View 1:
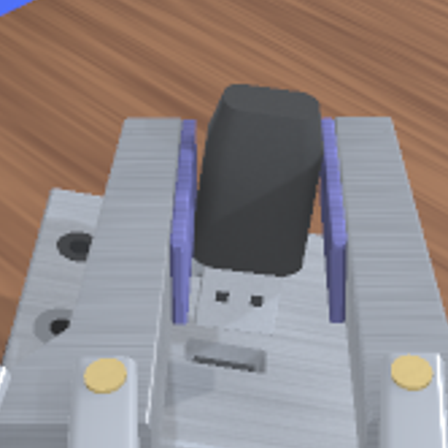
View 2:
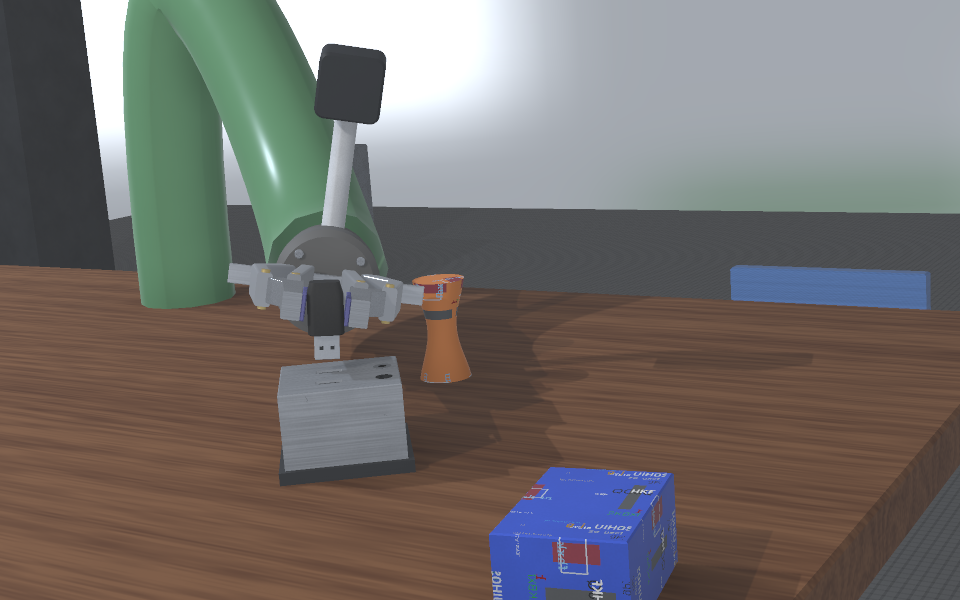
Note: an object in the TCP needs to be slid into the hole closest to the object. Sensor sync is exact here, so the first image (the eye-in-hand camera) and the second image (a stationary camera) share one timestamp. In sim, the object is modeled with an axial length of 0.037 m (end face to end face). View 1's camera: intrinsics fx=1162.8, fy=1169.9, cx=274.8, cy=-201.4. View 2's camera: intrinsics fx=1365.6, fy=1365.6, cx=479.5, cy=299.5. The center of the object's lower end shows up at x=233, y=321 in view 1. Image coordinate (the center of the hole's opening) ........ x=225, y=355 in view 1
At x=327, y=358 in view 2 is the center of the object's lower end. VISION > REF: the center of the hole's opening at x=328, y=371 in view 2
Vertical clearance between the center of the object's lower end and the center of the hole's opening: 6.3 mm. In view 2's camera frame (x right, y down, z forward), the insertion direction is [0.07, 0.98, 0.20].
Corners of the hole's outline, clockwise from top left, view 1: x=186, y=337, x=265, y=350, x=266, y=374, x=184, y=360
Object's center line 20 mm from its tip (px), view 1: x=253, y=206
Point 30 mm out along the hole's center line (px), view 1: x=266, y=185
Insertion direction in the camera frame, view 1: [-0.21, 0.95, 0.23]
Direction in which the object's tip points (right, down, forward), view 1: [-0.16, 0.96, 0.23]
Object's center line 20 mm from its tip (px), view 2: x=325, y=317
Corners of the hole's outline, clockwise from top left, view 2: x=315, y=371, x=342, y=368, x=342, y=371, x=315, y=373
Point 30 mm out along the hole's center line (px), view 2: x=322, y=310
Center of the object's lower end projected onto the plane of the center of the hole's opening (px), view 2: x=328, y=371
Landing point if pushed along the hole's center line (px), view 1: x=225, y=356

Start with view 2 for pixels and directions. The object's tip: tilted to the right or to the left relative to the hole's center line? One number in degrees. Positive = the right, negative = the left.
-3

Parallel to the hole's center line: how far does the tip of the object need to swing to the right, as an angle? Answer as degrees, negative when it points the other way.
3
